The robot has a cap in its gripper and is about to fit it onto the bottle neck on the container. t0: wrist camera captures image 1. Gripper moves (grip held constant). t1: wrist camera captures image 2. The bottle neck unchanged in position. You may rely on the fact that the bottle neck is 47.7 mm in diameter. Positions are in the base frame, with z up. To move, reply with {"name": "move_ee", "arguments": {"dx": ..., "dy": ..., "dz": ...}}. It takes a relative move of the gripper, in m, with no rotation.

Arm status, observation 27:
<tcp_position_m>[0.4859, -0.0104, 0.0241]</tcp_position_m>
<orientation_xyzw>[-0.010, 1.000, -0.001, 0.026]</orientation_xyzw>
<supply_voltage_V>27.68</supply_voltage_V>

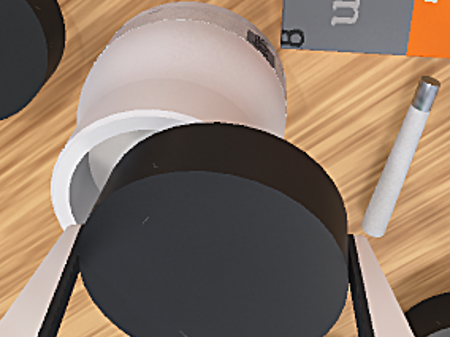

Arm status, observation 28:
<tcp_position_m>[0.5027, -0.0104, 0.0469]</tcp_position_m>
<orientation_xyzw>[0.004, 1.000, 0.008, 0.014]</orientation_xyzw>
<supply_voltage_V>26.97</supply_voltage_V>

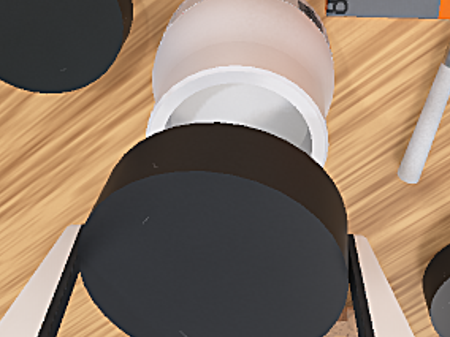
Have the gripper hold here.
{"name": "move_ee", "arguments": {"dx": 0.0000, "dy": 0.0000, "dz": 0.0000}}

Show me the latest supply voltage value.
26.97 V
